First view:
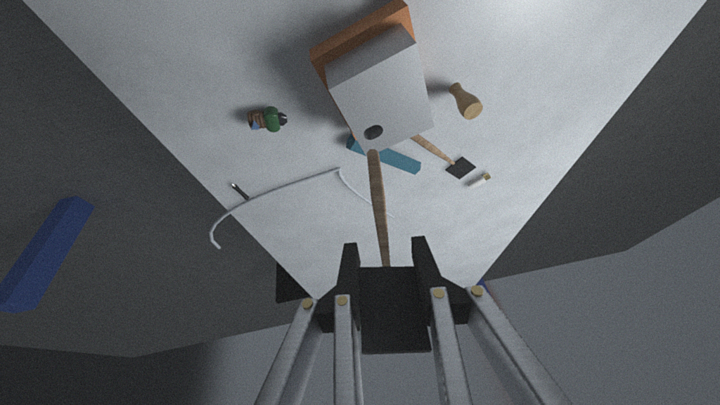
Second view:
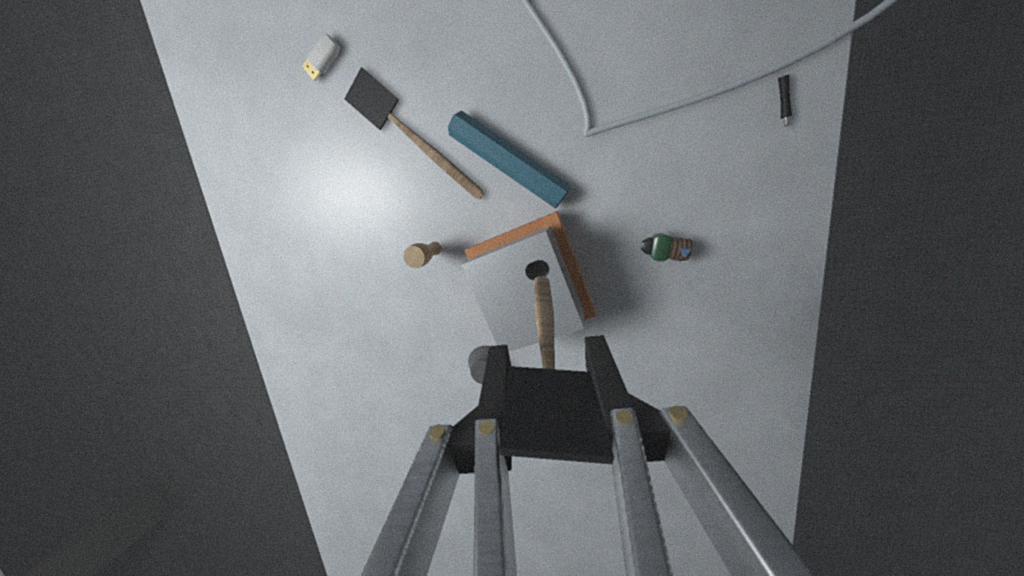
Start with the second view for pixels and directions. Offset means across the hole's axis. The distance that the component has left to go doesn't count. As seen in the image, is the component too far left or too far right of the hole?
Too far right

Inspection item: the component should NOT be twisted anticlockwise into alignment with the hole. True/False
False

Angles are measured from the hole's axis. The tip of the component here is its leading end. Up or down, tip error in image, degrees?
Up 5°

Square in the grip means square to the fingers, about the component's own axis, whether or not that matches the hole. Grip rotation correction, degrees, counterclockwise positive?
+10°

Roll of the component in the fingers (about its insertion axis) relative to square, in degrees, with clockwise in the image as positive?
10°

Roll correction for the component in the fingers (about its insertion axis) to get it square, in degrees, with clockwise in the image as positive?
-10°

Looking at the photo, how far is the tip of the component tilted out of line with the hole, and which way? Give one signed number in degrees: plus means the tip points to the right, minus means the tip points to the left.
-8°
